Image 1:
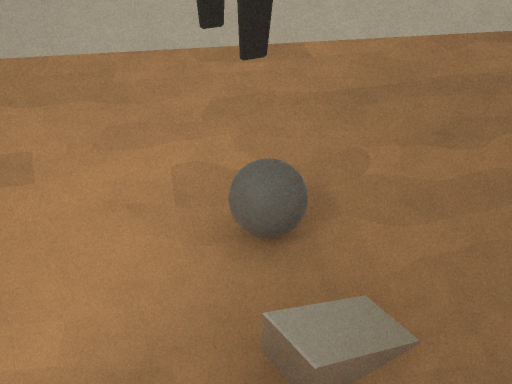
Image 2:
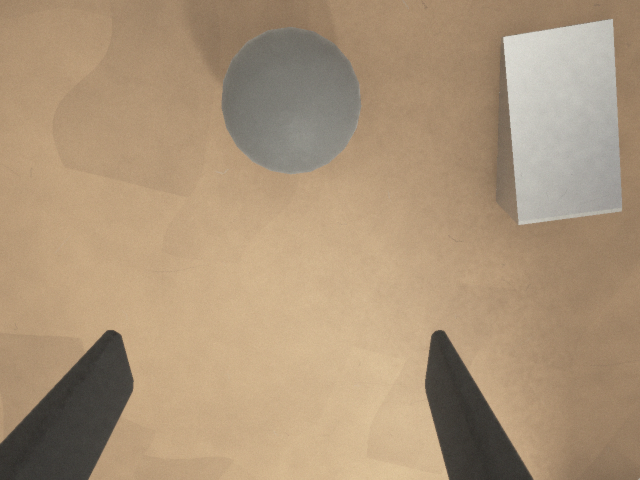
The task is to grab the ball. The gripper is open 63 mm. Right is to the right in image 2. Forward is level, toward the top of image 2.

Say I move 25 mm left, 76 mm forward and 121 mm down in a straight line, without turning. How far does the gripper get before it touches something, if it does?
All the way
